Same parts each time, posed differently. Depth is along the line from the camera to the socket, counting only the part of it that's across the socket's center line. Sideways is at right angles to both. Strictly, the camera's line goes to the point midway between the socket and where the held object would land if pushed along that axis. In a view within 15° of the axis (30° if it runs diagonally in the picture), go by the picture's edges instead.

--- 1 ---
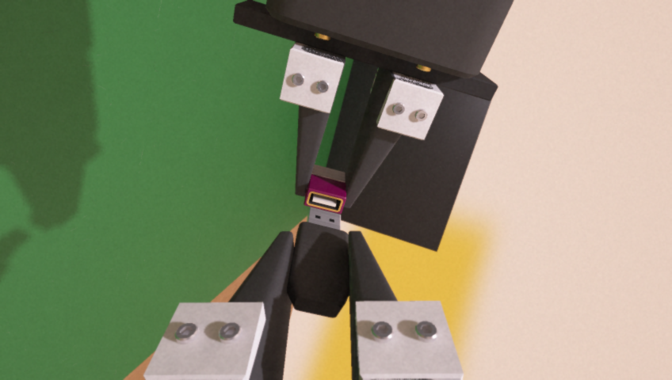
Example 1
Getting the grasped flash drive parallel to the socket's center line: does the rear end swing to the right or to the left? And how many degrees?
0°
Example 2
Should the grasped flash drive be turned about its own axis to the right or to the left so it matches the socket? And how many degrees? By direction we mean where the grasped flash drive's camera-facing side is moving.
0°
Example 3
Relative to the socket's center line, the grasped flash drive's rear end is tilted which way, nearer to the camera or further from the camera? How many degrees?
0°
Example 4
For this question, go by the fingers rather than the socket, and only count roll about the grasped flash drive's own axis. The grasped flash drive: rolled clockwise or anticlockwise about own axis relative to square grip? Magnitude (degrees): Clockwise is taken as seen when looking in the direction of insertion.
clockwise, 17°
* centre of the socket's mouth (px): (324, 201)

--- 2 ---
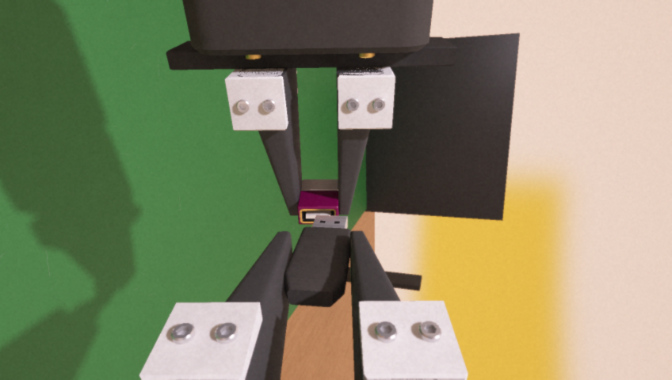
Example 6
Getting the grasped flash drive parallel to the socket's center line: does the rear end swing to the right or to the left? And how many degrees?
right, 7°
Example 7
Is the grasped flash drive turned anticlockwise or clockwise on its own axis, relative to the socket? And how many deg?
0°
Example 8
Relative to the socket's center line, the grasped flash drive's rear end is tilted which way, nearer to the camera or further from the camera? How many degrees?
nearer, 6°
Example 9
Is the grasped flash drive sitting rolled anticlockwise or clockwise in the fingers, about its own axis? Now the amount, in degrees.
0°
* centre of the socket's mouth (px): (318, 216)

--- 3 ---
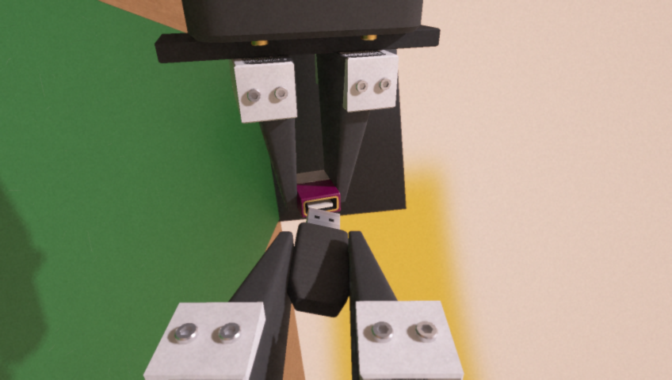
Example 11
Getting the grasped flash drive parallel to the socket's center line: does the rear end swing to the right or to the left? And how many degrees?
right, 17°
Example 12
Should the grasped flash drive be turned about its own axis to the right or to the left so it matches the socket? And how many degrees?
left, 15°
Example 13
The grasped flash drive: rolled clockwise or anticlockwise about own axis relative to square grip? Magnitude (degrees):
clockwise, 15°
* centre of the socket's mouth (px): (321, 205)

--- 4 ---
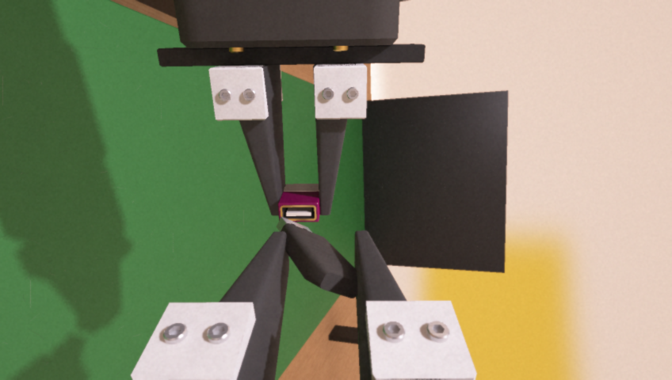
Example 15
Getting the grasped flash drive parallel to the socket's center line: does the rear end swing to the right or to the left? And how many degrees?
left, 22°
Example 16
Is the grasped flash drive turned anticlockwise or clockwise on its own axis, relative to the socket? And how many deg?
clockwise, 32°
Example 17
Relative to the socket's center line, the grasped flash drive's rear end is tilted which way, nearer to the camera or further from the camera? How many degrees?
nearer, 10°
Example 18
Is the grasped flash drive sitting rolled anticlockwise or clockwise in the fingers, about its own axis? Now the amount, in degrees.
clockwise, 31°
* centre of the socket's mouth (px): (298, 213)
